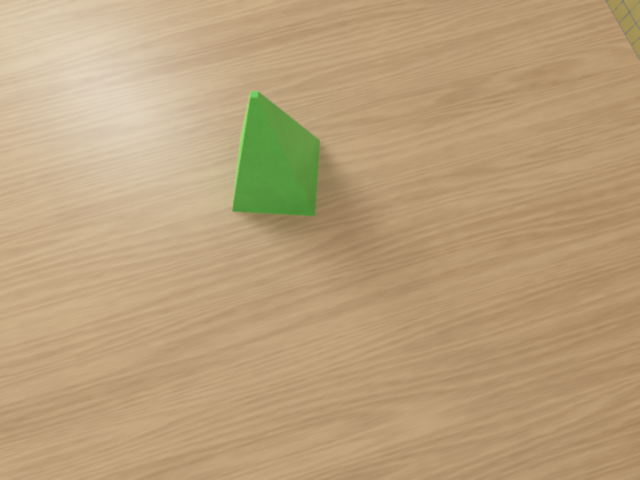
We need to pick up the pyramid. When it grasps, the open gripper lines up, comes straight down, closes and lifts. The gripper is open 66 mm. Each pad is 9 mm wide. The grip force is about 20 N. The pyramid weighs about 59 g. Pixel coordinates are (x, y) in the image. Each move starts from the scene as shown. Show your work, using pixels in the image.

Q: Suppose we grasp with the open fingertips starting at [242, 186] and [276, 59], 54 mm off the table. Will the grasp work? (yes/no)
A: Way in: clear.
The fingers overlap it by 25 mm from their tips.
Width at the pads: 17 mm
Once gripped, the pads press on it about 15° from head-on.
Weight: about 59 g
Center of mass: [272, 159], 2 mm horizontally from the middle of where it's gripped
The pads can hold that.
Answer: yes

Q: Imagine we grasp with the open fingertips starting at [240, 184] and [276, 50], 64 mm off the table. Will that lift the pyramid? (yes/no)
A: Way in: clear.
The fingers overlap it by 15 mm from their tips.
Width at the pads: 12 mm
Once gripped, the pads press on it about 15° from head-on.
Weight: about 59 g
Center of mass: [272, 159], 0 mm horizontally from the middle of where it's gripped
The pads can hold that.
Answer: yes
